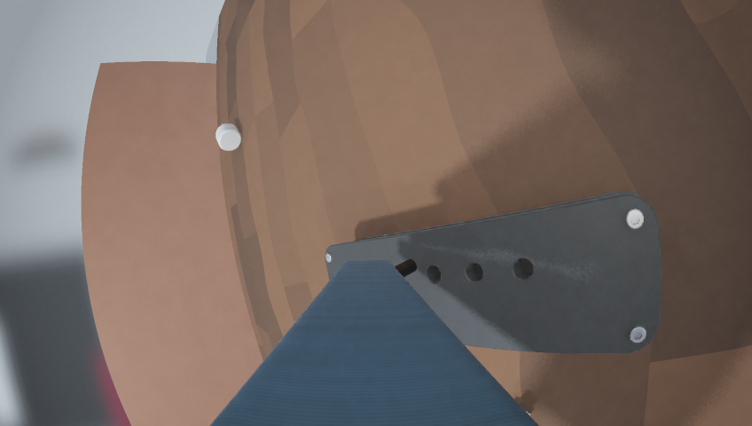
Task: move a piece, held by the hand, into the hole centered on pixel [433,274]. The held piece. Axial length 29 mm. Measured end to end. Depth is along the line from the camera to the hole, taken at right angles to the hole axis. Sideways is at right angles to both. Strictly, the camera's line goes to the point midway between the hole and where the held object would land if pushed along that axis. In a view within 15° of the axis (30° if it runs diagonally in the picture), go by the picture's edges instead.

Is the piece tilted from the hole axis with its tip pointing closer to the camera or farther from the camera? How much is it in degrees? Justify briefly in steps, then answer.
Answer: If it were straight, the piece would be seen about 44° from end-on
It's seen about 49° from end-on
Its back end leans 49 - 44 = 5° farther from the camera, so its tip points closer to the camera
So: closer, 5°
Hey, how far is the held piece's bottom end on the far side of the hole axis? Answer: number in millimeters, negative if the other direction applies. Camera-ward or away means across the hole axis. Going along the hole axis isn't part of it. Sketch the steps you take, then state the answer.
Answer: Tip at x=412, y=265, hole at x=433, y=274
Gap along the axis ≈ 3.9 mm
Pushed straight in, it lands at x=420, y=262
Its miss has a component of 7.4 px farther from the camera
Scale that way ≈ 2.39 px/mm
Offset = 7.4 / 2.39 = 3.1 mm
So: 3.1
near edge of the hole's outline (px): x=439, y=271
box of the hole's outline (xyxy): [426, 265, 440, 282]
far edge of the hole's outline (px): x=426, y=276
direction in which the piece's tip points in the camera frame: [0.75, -0.24, 0.62]
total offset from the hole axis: 5.9 mm
